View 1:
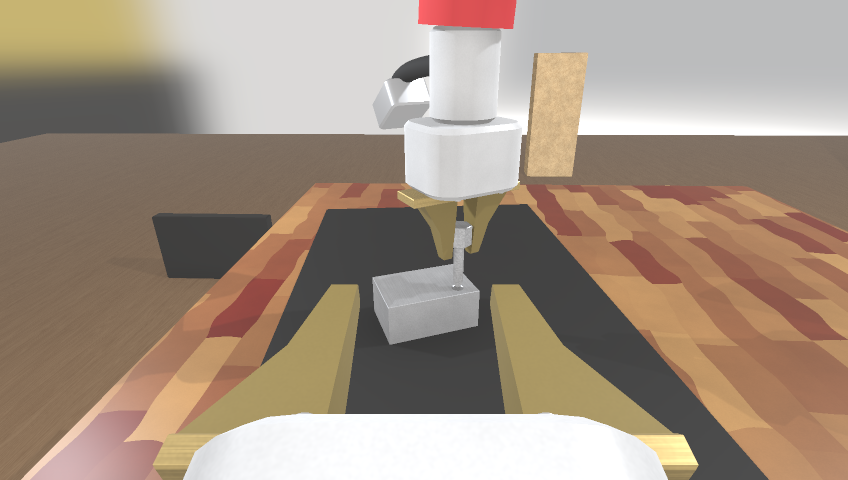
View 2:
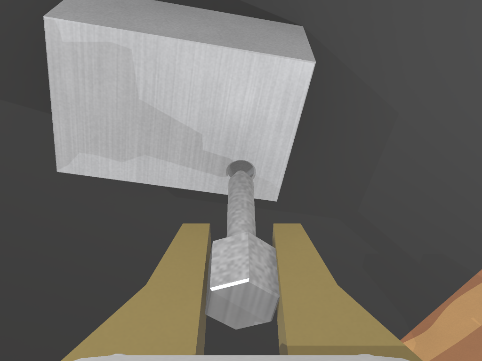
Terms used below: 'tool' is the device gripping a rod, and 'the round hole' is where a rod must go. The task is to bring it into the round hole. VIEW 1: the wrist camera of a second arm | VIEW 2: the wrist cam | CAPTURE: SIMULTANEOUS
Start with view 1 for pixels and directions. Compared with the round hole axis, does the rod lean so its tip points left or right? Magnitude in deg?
0°

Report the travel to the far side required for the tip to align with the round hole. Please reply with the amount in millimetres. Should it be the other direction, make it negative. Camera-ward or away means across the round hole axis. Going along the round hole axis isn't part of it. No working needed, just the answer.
0.0
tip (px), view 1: [457, 286]
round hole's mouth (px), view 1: [457, 287]
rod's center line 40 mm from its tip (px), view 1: [459, 237]
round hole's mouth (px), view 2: [240, 172]
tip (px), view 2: [240, 174]
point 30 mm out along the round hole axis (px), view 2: [240, 239]
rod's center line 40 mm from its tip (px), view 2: [241, 272]
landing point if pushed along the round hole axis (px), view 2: [240, 172]
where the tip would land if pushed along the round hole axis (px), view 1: [457, 287]
